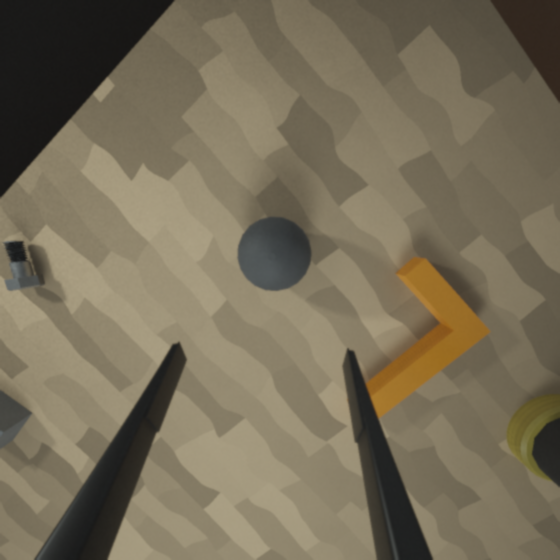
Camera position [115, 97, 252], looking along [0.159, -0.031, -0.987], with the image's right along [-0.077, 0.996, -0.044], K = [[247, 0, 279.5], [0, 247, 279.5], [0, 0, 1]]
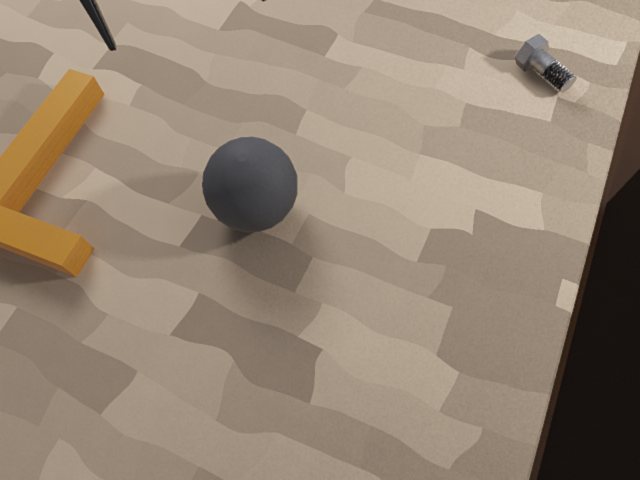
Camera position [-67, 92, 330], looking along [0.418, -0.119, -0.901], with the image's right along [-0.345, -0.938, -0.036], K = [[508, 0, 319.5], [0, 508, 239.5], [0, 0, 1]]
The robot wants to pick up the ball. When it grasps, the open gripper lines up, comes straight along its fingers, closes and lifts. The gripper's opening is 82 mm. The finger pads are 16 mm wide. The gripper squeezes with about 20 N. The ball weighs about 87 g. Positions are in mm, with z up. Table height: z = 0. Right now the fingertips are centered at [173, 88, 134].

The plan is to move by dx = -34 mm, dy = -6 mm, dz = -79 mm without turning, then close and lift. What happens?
It slips out of the fingers as they lift.

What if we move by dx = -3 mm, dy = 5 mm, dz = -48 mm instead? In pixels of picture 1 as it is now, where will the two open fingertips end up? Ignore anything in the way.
[219, 316] and [336, 320]

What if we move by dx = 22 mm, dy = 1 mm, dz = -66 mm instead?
[220, 339] and [324, 343]

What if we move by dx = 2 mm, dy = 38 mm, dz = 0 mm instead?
[257, 360] and [421, 367]

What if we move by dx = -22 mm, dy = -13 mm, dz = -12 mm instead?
[170, 301] and [320, 306]

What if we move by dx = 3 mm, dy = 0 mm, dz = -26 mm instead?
[201, 336] and [334, 341]

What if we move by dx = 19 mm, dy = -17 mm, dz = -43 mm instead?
[186, 347] and [303, 352]

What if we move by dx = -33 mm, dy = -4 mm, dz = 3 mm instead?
[175, 288] and [346, 293]
